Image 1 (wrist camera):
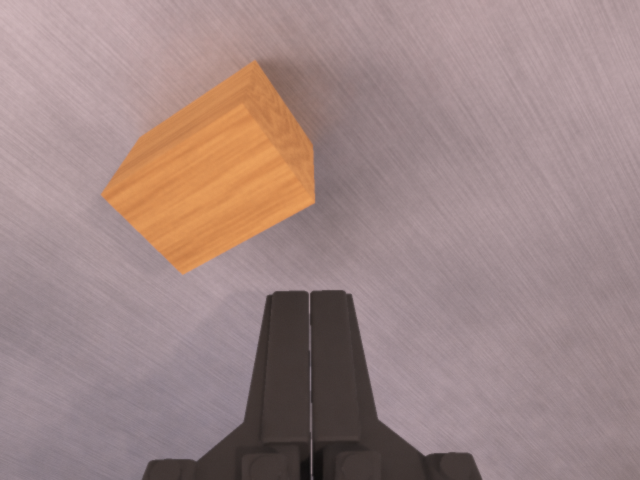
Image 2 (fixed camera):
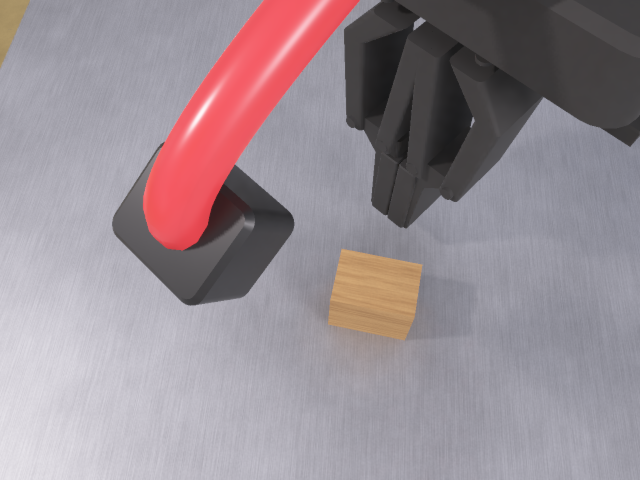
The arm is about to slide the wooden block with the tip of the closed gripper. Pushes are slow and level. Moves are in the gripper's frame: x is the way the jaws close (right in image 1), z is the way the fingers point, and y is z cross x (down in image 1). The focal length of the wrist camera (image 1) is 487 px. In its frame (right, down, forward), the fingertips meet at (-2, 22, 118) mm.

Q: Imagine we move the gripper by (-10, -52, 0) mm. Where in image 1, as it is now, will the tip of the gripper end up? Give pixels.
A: (252, 125)

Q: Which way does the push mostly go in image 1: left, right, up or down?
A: up

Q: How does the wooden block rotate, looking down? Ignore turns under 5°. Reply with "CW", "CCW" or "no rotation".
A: CCW

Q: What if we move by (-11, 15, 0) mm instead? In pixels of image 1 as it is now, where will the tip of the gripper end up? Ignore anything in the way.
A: (269, 371)

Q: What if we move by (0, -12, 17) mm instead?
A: (308, 248)

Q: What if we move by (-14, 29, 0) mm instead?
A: (259, 406)

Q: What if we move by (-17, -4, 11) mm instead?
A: (244, 289)

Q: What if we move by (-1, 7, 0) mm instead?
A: (306, 350)

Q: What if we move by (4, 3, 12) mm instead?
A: (325, 305)

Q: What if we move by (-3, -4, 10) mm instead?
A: (295, 291)
